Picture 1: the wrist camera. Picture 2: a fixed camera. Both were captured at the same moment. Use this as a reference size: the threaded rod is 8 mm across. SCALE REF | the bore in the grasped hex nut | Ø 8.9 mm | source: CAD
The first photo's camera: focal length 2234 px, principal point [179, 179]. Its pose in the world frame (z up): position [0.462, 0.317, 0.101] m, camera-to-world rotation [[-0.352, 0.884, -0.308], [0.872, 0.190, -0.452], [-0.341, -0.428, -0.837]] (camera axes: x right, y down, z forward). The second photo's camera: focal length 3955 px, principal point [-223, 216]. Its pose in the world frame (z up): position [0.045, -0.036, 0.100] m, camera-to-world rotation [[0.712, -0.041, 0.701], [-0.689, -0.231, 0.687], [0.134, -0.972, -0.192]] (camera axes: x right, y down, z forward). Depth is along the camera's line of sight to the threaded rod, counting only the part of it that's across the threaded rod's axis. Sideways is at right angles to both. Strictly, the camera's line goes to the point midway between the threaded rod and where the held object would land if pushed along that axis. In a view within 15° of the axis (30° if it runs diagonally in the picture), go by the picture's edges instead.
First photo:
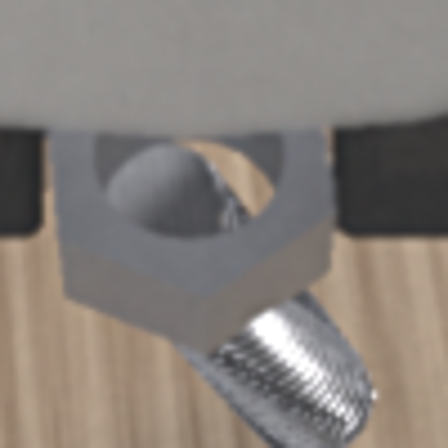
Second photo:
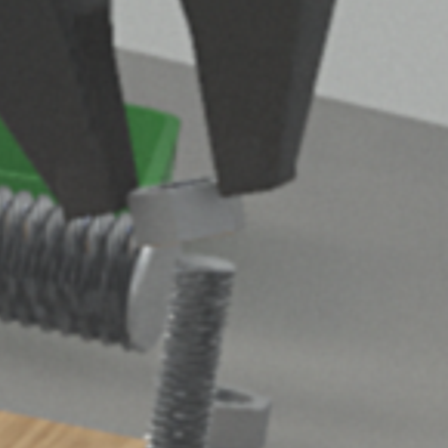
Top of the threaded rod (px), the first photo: [151, 209]
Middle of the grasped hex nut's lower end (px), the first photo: [189, 219]
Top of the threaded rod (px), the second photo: [205, 261]
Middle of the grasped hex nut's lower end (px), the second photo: [191, 237]
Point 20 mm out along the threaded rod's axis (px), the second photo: [230, 104]
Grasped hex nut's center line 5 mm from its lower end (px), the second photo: [184, 198]
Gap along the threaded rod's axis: 2 mm
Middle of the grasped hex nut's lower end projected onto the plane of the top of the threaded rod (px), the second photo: [189, 254]
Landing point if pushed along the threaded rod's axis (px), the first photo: [204, 238]

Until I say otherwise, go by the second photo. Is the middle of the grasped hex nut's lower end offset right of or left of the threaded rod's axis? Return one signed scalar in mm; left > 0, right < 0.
2

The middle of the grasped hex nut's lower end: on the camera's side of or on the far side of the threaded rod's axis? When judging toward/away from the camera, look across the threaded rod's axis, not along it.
Far side

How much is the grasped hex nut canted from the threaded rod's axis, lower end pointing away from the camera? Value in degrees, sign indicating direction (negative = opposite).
-5

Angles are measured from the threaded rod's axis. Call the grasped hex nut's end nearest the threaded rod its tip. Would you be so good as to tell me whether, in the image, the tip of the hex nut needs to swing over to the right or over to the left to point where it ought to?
It needs to swing 19° over to the left.

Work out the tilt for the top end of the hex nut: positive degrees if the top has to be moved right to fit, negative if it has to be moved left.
+19°
